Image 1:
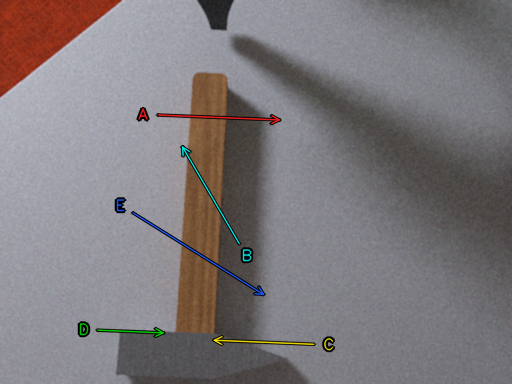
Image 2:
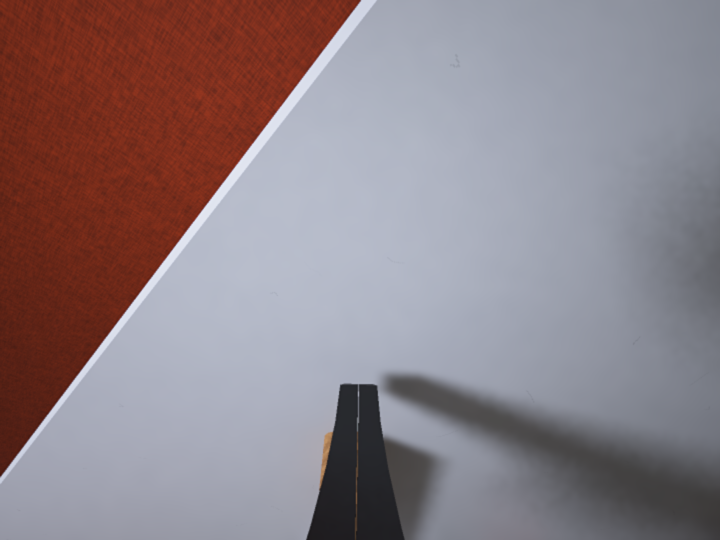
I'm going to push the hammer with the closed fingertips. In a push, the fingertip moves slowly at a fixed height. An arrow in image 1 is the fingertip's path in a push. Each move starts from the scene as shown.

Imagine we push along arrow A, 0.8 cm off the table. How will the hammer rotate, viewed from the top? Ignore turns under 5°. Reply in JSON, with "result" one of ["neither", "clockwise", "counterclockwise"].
{"result": "clockwise"}

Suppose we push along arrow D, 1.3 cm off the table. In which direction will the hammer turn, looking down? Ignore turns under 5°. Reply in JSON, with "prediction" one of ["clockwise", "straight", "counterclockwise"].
{"prediction": "straight"}
